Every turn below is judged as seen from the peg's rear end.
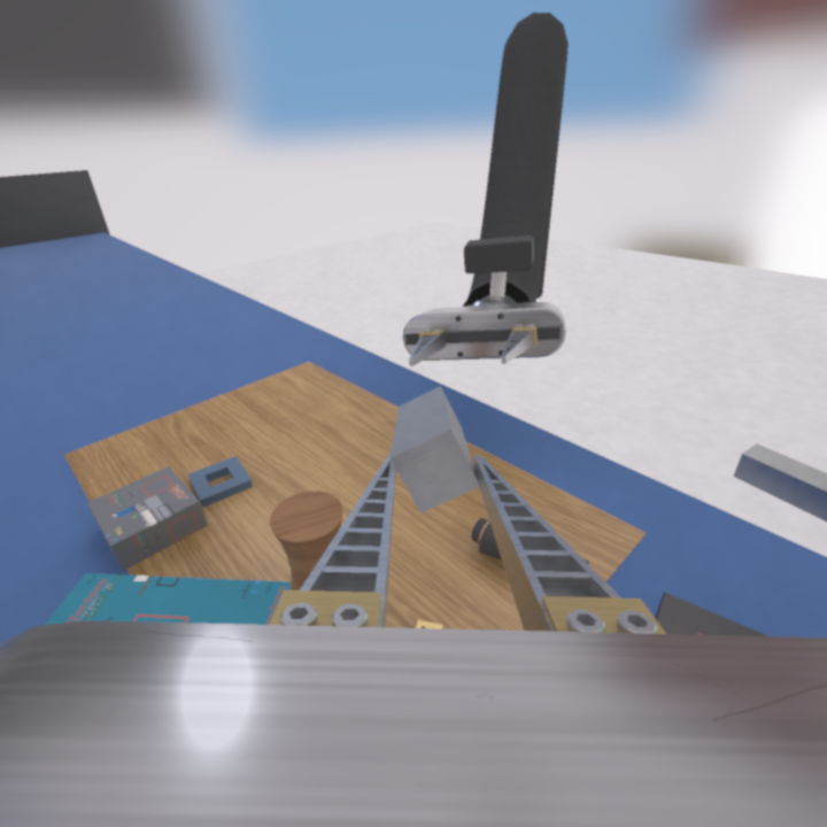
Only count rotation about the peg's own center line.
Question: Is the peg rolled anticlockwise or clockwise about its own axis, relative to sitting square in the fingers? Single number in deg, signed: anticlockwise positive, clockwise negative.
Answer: 28
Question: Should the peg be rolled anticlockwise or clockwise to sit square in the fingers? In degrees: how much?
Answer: 28 degrees clockwise
